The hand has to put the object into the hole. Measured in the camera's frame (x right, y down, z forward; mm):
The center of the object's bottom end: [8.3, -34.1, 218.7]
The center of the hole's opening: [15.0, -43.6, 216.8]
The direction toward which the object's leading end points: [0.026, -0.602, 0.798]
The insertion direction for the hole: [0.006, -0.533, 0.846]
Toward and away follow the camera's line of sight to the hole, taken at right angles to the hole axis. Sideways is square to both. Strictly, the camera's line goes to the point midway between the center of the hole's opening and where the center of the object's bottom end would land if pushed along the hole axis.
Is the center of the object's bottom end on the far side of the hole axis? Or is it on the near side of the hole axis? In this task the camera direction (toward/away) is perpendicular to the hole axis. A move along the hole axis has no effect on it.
Far side

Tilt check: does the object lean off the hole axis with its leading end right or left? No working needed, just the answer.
Right

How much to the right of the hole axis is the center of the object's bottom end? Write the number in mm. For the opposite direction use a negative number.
-7.7

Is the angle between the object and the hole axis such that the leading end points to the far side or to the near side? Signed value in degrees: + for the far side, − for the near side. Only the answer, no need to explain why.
-5
